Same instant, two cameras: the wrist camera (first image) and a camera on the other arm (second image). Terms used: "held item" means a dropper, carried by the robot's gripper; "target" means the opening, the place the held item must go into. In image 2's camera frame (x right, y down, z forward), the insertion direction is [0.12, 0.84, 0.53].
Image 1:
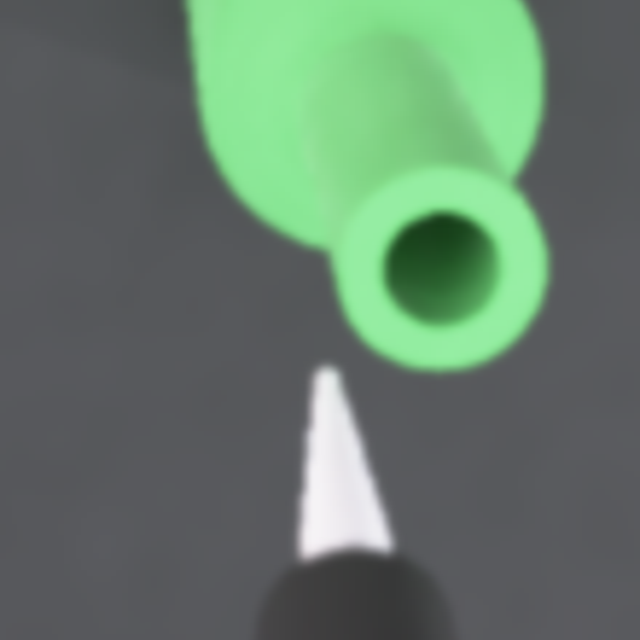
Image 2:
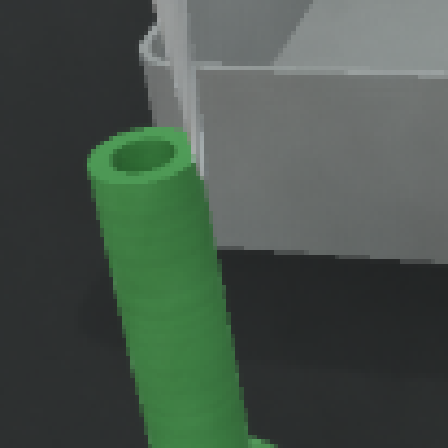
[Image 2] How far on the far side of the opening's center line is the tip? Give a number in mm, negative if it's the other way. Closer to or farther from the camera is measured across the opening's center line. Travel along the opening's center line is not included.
-8.6
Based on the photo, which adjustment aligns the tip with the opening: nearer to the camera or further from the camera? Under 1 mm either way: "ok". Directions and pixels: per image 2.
further
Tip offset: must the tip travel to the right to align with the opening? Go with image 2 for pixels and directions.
no
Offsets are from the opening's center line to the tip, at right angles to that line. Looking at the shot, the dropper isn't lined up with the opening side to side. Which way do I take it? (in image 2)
Left
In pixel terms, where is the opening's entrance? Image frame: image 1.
(441, 269)
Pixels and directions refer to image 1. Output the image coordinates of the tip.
(326, 378)
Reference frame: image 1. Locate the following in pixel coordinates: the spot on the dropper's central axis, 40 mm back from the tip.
(348, 576)
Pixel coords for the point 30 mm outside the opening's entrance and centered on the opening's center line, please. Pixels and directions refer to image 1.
(492, 399)
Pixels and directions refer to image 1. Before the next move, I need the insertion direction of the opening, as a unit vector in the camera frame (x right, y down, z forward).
[-0.03, -0.25, 0.97]
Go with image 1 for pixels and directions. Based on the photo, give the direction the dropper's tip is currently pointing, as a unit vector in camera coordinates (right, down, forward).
[0.00, -0.24, 0.97]
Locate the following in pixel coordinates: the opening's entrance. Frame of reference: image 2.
(143, 155)
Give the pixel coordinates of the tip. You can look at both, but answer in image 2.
(203, 174)
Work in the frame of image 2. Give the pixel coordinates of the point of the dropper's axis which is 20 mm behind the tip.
(174, 27)
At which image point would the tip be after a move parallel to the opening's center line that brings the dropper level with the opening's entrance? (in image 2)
(204, 178)
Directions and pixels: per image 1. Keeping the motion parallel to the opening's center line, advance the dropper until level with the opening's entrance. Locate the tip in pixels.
(326, 376)
